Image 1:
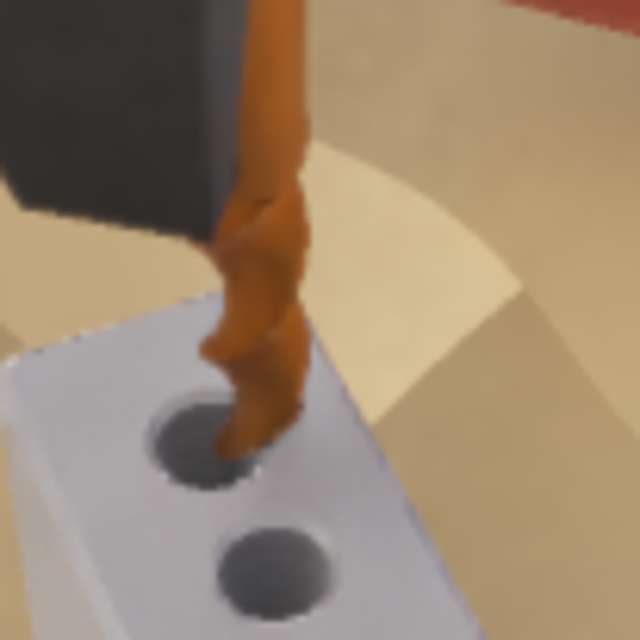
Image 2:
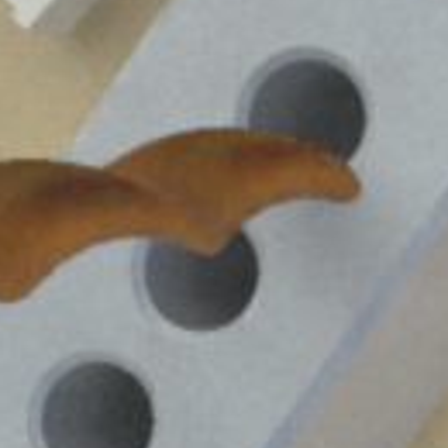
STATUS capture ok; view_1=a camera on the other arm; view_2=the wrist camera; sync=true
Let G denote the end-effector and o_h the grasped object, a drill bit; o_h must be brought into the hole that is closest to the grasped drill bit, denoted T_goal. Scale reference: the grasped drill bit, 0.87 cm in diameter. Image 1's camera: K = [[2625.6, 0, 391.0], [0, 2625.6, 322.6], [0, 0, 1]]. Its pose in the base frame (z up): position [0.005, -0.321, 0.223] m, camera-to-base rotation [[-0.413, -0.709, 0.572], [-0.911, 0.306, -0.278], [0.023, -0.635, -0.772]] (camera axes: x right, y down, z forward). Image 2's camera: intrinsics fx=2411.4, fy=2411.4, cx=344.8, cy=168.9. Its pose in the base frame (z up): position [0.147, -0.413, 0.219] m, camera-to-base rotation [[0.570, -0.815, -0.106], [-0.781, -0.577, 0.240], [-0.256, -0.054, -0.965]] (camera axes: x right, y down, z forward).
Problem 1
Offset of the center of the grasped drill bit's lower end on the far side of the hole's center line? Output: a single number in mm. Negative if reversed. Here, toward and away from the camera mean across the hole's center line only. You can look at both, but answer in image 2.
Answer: -2.4
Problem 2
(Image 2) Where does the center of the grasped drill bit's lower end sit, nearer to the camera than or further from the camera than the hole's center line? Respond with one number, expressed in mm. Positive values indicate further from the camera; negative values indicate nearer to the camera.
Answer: -2.4
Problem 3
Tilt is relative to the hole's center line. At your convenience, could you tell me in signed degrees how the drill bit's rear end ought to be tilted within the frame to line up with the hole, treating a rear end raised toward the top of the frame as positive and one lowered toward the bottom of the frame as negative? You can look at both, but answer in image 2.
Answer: +12°
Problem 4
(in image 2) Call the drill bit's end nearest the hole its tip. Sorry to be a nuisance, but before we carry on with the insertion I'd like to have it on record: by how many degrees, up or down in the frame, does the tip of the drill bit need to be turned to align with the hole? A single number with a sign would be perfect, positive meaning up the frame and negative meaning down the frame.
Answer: -12°
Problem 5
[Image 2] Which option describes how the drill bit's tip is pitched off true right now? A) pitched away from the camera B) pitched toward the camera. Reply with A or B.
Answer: B
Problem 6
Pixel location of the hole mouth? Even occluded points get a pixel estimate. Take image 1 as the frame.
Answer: (210, 439)
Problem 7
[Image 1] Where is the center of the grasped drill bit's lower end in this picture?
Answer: (259, 426)
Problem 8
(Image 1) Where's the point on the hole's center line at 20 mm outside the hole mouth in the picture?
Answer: (202, 284)
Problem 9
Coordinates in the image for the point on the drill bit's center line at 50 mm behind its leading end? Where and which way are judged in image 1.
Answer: (242, 167)
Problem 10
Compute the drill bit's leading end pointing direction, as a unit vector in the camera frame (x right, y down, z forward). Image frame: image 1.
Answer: [-0.03, 0.37, 0.93]
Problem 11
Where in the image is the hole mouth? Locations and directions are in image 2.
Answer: (304, 118)
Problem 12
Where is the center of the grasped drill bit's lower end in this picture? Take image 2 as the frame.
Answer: (313, 169)
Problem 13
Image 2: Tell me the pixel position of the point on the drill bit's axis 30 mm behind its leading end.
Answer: (68, 219)
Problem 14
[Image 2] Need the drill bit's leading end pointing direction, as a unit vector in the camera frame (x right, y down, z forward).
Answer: [0.50, -0.10, 0.86]
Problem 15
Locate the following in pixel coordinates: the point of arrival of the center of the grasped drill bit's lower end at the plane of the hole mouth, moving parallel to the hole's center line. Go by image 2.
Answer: (323, 171)
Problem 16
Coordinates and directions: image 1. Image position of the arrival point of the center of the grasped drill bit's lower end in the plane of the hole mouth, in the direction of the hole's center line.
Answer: (259, 446)
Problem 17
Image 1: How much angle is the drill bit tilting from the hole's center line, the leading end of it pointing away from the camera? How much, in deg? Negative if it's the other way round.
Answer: +18
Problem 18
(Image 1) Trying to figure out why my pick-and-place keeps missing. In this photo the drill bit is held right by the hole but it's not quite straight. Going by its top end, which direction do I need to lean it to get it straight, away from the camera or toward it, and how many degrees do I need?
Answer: Away from the camera, 18°
